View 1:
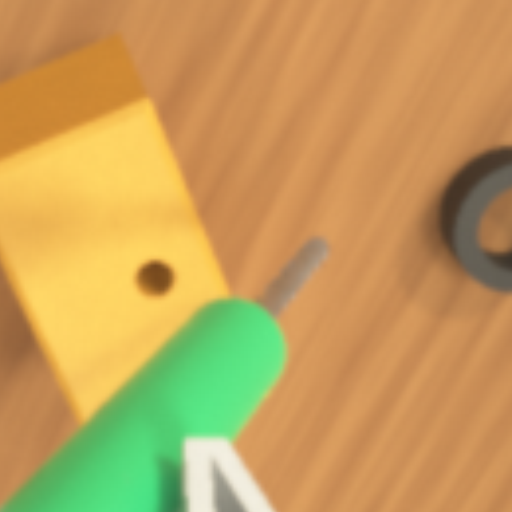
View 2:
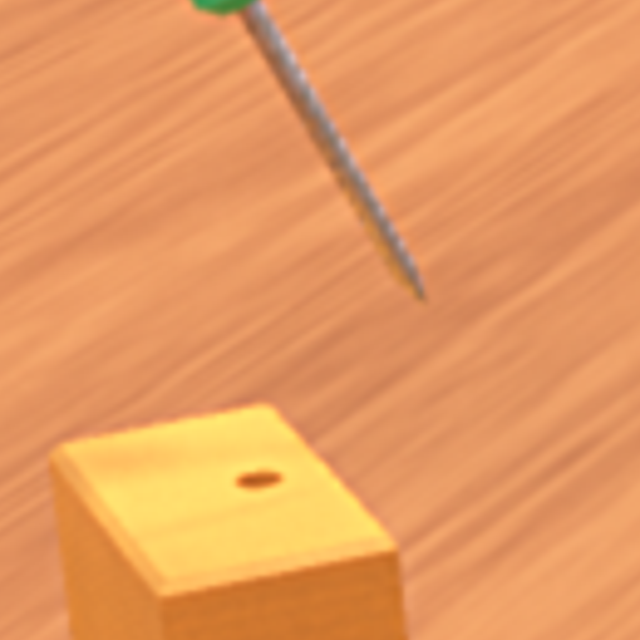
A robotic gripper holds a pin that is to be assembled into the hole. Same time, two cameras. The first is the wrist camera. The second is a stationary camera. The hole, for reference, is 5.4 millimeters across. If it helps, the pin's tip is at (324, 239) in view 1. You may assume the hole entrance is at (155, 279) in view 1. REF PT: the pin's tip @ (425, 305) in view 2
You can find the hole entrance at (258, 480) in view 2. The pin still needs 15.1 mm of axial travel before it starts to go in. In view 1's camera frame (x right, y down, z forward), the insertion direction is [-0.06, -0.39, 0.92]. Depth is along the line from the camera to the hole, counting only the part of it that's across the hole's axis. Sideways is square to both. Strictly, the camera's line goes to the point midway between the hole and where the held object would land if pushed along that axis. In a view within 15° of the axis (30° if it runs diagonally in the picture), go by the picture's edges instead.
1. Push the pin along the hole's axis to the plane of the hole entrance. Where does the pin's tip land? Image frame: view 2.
(437, 435)
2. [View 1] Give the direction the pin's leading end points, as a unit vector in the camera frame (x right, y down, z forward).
[0.37, -0.31, 0.88]
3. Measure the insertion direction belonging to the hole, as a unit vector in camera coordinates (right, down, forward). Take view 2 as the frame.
[0.06, 0.91, 0.40]
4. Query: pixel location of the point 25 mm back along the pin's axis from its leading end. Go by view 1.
(272, 301)
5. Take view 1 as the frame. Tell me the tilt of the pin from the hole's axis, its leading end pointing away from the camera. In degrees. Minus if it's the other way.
+14.9
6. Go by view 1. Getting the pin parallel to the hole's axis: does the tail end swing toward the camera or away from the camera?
Away
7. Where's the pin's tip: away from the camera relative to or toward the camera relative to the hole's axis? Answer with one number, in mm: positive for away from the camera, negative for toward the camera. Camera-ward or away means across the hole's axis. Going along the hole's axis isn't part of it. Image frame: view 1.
-2
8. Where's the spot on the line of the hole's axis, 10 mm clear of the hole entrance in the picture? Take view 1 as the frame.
(164, 308)
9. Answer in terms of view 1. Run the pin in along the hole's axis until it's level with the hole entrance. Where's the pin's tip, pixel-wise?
(298, 199)
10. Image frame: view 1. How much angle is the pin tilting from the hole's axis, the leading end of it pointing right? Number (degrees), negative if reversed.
+21.1
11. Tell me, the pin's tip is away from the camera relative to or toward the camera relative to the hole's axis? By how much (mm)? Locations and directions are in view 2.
8 mm away
